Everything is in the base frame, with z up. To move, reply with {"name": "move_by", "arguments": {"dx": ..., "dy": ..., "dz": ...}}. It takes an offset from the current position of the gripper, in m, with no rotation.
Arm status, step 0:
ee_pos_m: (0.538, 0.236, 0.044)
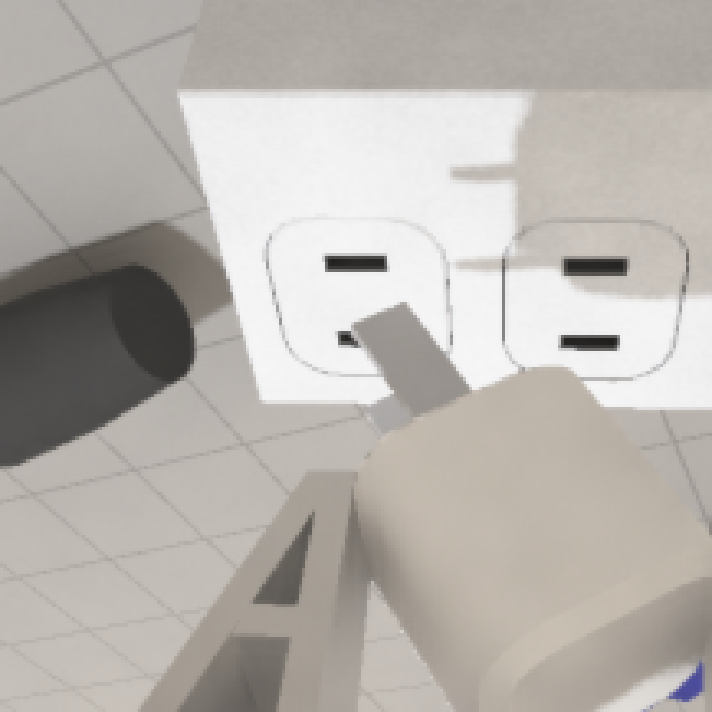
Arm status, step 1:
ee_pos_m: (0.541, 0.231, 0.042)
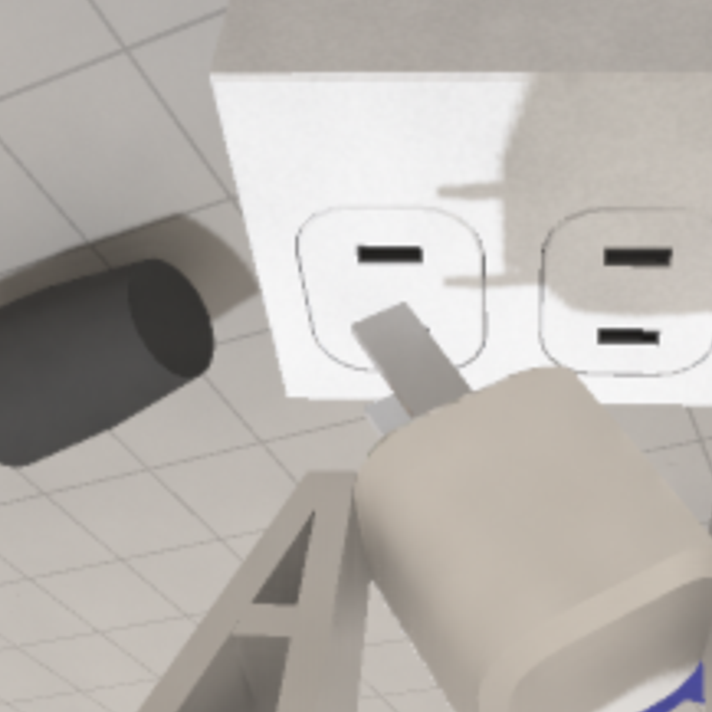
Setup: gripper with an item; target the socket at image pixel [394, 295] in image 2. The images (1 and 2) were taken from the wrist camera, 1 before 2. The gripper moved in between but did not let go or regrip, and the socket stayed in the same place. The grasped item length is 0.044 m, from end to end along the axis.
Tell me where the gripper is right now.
(0.541, 0.231, 0.042)
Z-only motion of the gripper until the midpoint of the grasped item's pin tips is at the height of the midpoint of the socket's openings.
{"name": "move_by", "arguments": {"dx": 0.000, "dy": 0.000, "dz": -0.016}}
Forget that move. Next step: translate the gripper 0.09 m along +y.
{"name": "move_by", "arguments": {"dx": 0.000, "dy": 0.090, "dz": 0.000}}
